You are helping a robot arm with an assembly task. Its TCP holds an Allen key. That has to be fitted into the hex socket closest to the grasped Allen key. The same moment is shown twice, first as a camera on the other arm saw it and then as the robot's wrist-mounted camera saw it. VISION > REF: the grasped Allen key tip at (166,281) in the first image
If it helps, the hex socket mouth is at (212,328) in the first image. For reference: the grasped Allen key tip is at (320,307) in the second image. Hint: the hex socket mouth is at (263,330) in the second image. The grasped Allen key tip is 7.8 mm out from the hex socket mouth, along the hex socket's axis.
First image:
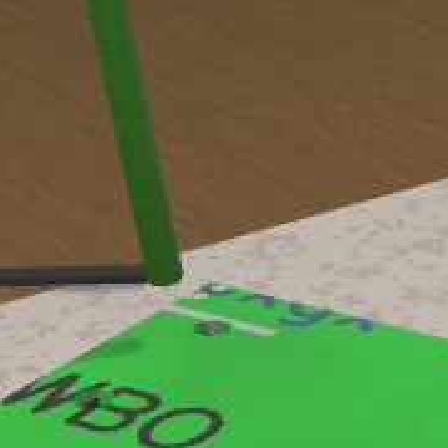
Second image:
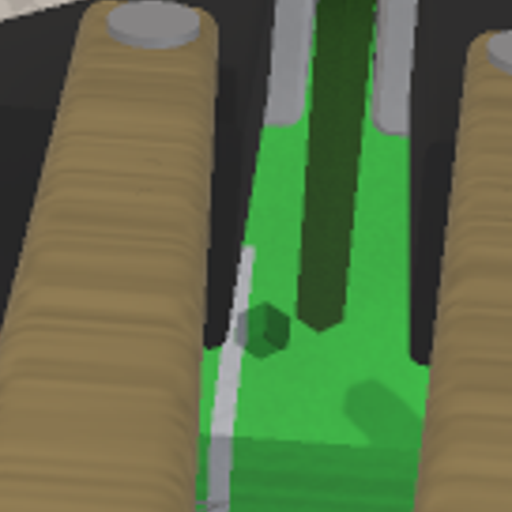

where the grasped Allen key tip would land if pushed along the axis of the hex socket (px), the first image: (173,338)

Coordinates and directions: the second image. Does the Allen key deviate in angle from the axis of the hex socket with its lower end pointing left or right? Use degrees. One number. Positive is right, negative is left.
0

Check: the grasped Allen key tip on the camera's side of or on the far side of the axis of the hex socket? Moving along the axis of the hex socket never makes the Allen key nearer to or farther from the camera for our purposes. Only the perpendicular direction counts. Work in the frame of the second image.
camera's side

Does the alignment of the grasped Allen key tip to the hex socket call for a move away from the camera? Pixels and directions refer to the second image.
yes
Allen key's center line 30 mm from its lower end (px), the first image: (114,41)
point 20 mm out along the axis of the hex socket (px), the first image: (196,179)
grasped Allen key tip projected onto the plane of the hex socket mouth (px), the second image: (316,361)

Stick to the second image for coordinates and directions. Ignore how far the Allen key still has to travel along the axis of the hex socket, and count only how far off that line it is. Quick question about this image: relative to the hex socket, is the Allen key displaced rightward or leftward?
It's displaced rightward.

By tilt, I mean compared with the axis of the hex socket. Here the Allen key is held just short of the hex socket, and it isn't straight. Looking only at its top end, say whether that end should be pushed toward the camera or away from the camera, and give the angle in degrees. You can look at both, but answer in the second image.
Away from the camera, 7°

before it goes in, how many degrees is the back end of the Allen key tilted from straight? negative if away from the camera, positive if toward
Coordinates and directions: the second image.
+7°
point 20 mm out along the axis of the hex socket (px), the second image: (271,186)
